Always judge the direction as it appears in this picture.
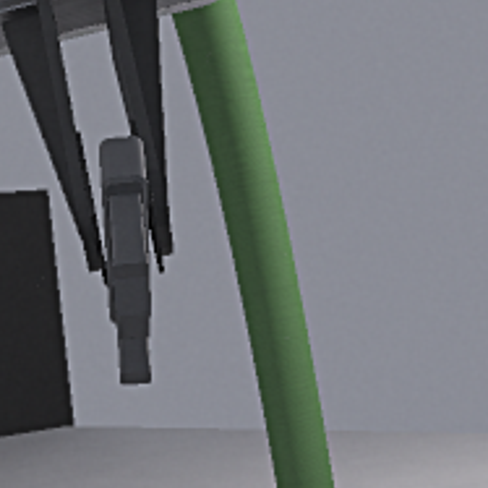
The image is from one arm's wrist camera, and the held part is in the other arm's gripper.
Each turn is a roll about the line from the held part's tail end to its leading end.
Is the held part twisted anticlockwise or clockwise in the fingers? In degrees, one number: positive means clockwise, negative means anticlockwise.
6
